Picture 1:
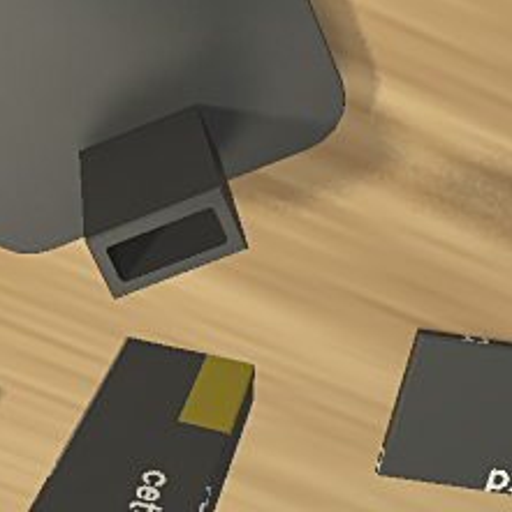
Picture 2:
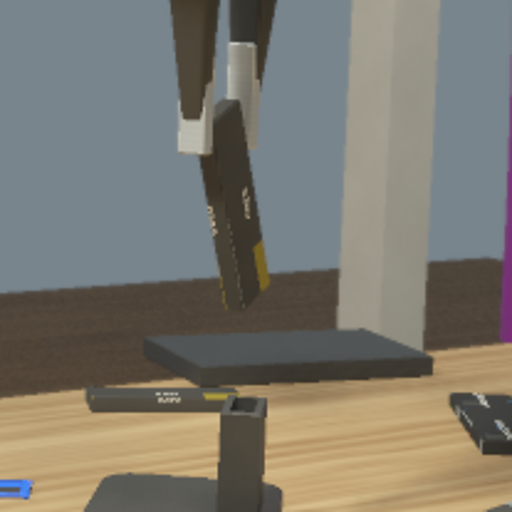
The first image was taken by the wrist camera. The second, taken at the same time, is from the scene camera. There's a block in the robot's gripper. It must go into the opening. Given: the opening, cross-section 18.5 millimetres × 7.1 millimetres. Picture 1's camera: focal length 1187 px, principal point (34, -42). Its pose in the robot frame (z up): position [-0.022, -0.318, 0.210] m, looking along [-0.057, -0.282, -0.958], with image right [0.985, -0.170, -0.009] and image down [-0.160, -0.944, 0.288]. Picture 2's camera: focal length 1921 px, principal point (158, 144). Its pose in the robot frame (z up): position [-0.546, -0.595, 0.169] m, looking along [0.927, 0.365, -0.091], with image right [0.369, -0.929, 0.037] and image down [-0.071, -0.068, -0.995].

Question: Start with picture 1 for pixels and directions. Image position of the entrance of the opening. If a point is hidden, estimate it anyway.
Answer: (166, 245)

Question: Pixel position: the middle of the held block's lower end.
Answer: (189, 367)

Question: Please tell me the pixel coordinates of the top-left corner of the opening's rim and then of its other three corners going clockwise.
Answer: (104, 248), (212, 205), (229, 242), (121, 283)

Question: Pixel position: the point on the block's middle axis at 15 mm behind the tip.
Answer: (158, 436)

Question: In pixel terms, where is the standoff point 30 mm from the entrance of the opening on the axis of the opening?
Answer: (188, 360)

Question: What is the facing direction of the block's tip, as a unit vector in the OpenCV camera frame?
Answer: [0.37, -0.25, 0.89]

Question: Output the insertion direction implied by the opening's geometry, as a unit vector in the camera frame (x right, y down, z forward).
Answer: [0.01, -0.29, 0.96]

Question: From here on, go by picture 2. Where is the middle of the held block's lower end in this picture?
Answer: (248, 297)

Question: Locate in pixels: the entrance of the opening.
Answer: (244, 404)

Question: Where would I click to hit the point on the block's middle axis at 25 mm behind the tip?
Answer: (235, 221)

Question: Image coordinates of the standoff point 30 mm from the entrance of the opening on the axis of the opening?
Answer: (248, 303)

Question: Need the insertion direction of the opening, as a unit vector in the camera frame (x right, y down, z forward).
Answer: [-0.04, 1.00, 0.09]

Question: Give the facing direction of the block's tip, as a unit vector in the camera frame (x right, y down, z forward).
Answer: [0.17, 0.91, 0.39]

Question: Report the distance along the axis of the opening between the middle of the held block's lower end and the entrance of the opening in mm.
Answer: 31.6 mm

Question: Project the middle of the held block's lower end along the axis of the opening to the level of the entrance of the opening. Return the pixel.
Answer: (243, 404)

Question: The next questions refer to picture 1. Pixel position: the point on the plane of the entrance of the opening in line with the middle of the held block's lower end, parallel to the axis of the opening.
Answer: (166, 244)

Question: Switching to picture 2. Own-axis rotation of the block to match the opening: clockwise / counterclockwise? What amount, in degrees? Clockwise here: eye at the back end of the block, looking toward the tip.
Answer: 23.6° counterclockwise

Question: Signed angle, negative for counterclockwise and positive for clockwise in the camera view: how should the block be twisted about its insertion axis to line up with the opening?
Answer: -23.6°

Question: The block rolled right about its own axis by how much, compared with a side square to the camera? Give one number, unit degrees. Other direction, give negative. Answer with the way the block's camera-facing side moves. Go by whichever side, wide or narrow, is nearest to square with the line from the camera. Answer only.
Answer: -31.7

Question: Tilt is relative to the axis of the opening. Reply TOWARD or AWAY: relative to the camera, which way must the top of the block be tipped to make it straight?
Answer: AWAY

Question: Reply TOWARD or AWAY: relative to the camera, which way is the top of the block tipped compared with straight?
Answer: TOWARD

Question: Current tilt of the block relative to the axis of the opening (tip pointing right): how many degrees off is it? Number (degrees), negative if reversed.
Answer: 10.7
